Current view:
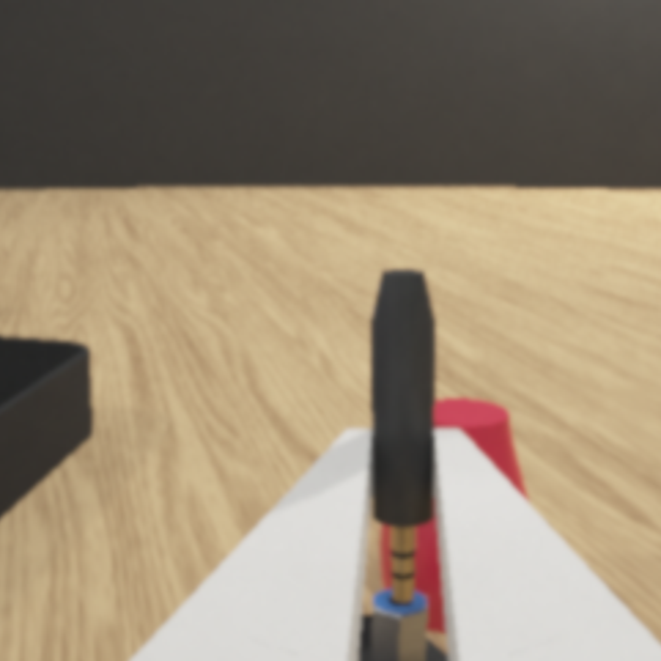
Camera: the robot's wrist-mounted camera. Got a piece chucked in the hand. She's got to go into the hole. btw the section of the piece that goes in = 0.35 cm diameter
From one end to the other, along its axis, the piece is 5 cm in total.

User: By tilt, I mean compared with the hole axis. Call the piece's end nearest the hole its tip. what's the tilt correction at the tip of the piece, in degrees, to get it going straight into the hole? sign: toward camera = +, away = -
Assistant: -2°
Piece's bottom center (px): (403, 599)
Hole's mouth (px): (400, 600)
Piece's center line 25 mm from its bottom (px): (403, 445)
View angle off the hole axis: 61°
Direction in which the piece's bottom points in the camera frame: [0.00, 0.99, 0.15]
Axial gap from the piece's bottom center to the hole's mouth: 2 mm
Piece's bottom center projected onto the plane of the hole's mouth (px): (402, 610)
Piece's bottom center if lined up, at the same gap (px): (400, 590)
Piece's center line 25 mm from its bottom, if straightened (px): (409, 447)
